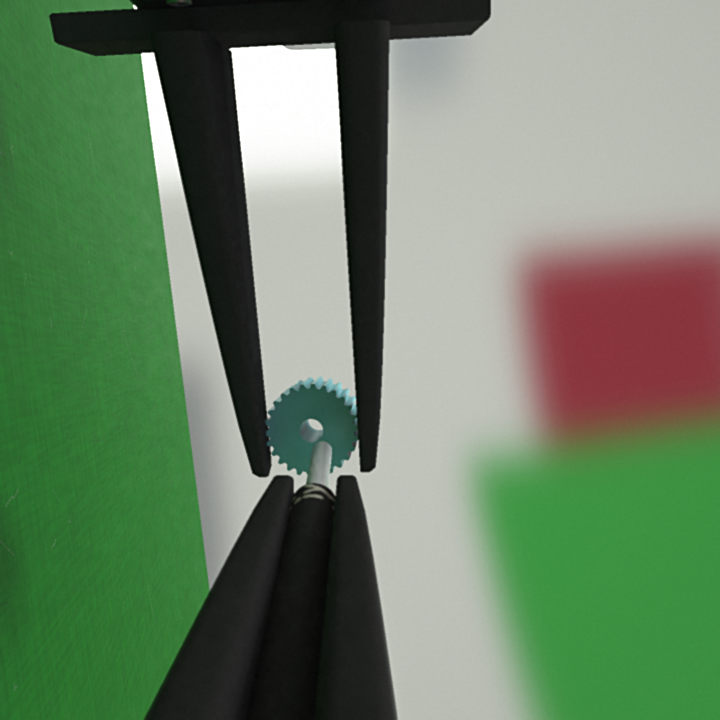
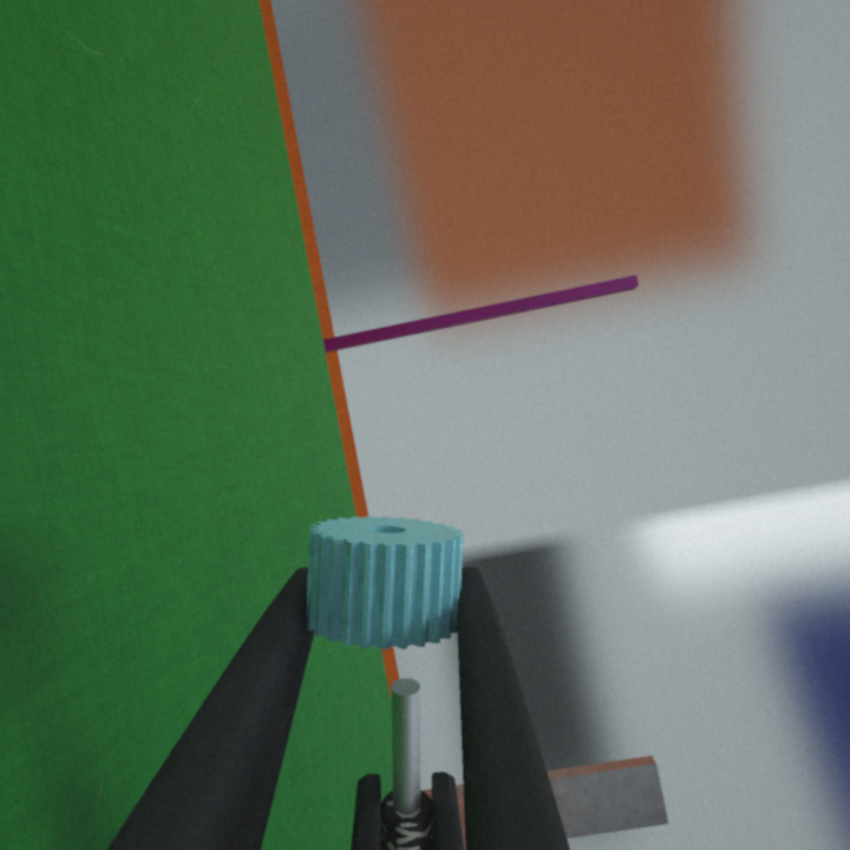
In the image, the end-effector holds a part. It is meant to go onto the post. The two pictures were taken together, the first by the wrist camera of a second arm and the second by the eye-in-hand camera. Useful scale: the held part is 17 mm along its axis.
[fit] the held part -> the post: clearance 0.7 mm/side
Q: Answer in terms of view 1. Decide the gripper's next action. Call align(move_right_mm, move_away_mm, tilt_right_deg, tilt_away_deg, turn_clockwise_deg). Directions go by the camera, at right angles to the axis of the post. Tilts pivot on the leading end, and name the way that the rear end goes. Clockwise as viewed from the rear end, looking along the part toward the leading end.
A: align(4.0, -0.9, -5, -11, 0)
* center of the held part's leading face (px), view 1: (311, 430)
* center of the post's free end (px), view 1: (322, 450)
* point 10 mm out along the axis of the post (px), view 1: (324, 435)
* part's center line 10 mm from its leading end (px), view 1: (315, 423)
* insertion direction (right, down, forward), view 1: [-0.01, 0.30, -0.95]
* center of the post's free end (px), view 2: (405, 686)
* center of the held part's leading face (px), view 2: (382, 622)
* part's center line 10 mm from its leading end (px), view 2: (385, 568)
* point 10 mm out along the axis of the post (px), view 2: (405, 638)
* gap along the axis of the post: 13.4 mm
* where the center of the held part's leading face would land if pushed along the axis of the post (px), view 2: (384, 686)
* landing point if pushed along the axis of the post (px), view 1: (307, 451)

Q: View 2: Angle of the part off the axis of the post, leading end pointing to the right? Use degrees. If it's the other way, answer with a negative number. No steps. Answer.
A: -3

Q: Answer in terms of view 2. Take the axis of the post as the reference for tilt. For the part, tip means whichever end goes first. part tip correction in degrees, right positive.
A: 3

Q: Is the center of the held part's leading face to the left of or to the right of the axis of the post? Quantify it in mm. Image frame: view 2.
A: 4.1 mm left

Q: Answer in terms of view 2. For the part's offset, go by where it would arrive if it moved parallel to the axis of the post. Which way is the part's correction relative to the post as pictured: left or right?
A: Right
